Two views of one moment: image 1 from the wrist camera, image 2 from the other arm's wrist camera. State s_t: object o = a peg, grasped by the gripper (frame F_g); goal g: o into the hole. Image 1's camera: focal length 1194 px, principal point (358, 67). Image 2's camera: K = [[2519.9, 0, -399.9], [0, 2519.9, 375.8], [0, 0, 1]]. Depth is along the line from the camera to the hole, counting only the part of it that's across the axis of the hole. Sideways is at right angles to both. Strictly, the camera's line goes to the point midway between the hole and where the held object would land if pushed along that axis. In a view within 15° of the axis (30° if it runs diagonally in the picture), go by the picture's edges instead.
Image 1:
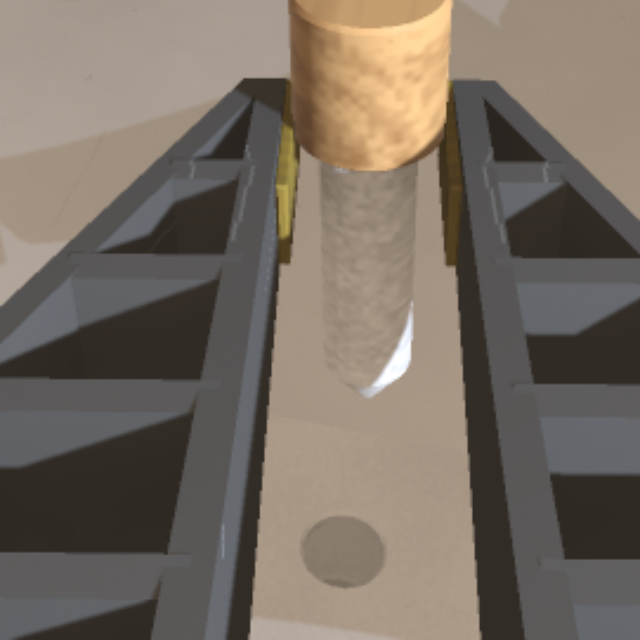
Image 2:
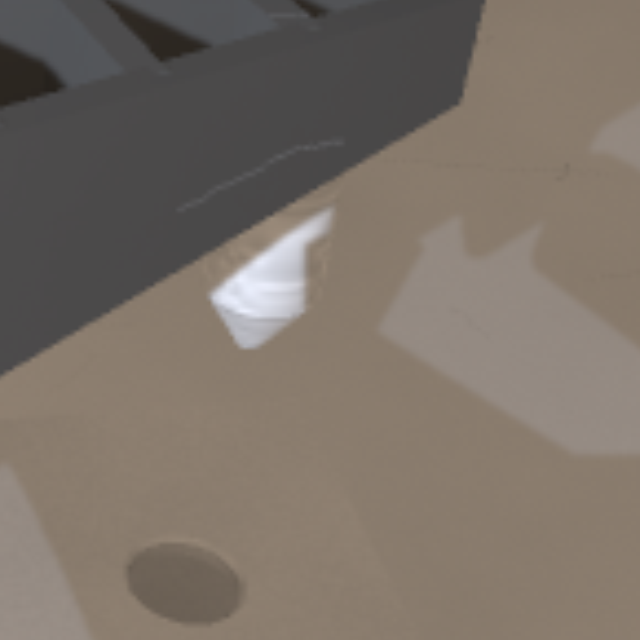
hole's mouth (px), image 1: (343, 548)
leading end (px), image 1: (366, 390)
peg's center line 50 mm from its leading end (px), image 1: (369, 35)
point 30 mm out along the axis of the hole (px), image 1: (365, 393)
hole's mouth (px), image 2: (185, 579)
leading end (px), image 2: (249, 342)
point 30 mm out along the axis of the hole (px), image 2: (247, 346)
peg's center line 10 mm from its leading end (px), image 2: (266, 248)
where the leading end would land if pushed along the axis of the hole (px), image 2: (186, 579)
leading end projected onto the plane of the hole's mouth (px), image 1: (344, 548)
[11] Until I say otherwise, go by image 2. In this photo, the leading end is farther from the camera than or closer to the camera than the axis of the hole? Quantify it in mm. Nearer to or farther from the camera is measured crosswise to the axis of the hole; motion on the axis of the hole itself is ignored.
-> 0.0 mm
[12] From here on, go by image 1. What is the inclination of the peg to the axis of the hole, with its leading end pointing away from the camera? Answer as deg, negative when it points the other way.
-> 1
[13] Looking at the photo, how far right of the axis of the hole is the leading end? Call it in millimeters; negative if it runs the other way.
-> 0.1
